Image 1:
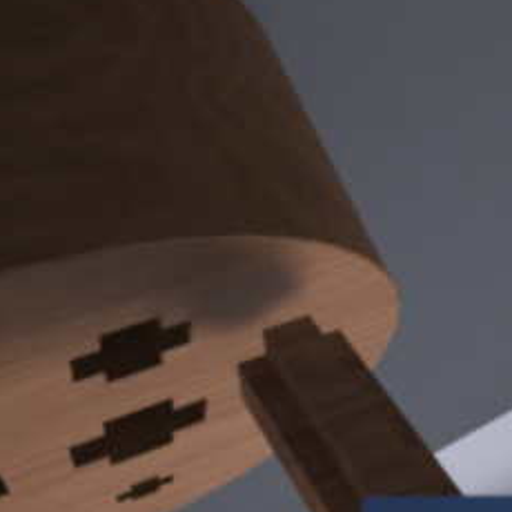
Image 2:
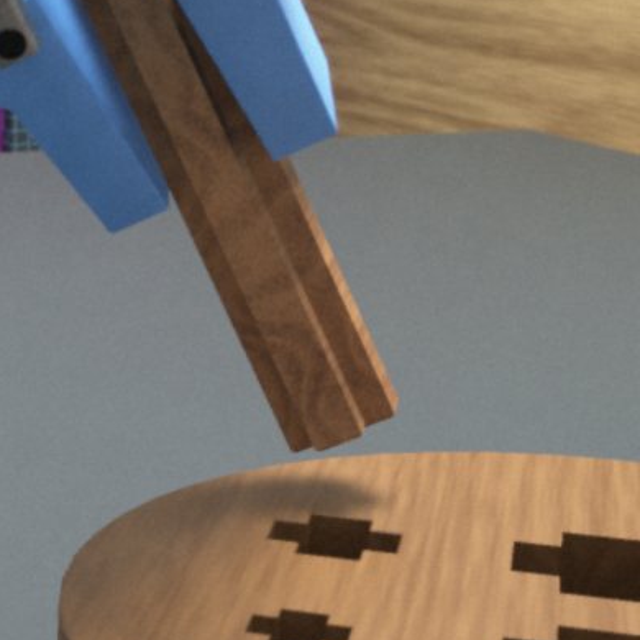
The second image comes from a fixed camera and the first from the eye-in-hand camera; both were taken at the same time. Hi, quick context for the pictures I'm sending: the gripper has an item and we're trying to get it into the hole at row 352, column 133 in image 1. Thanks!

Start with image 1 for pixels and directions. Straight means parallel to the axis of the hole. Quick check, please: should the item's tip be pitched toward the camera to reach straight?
Yes

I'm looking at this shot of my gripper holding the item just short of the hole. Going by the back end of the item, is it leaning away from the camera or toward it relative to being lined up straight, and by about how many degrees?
Toward the camera, 27.1°

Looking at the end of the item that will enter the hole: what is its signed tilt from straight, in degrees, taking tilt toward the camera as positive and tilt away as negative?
-27.1°

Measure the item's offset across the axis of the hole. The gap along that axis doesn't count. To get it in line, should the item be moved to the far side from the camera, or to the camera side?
To the camera side, 3 mm.

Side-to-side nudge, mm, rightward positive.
-20 mm

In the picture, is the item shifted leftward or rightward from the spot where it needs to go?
It's shifted rightward.
